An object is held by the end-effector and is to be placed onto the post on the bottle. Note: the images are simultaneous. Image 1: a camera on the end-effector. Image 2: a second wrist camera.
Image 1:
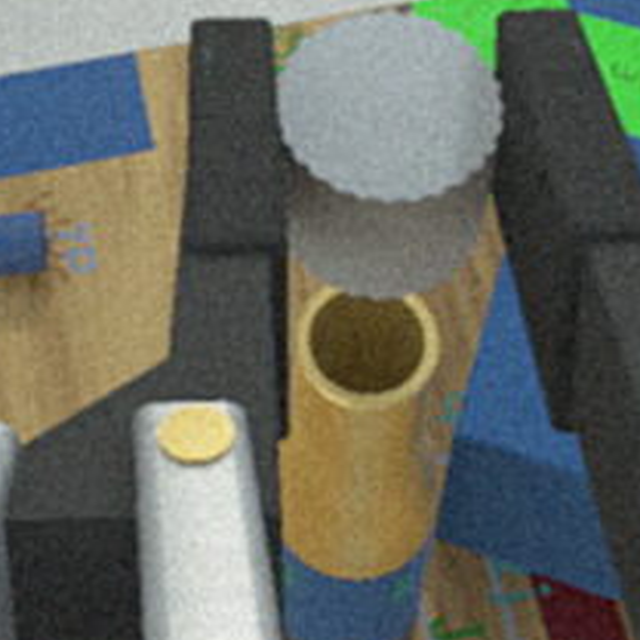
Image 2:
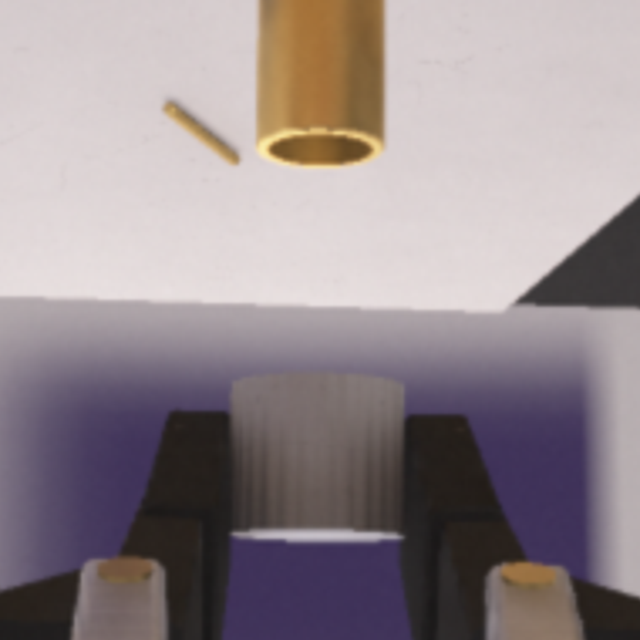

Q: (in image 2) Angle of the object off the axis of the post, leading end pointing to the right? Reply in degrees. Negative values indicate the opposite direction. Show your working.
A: Leading end at (318, 386)
10 mm back along its center line: (317, 471)
If it were straight, that would be at (317, 471)
The difference has a component of 0.3 px to the left
At about 8.68 px/mm, that's 0.3 / 8.68 = 0.0 mm
Its rear end leans asin(0.0 / 10) = 0° that way
=> 0
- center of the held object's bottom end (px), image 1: (378, 204)
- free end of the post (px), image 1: (366, 339)
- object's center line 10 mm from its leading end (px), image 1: (384, 147)
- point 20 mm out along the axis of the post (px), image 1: (374, 247)
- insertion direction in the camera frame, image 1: [0.01, 0.66, 0.75]
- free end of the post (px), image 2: (320, 150)
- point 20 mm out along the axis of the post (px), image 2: (318, 314)
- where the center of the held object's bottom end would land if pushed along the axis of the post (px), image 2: (320, 149)
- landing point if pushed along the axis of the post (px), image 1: (366, 341)
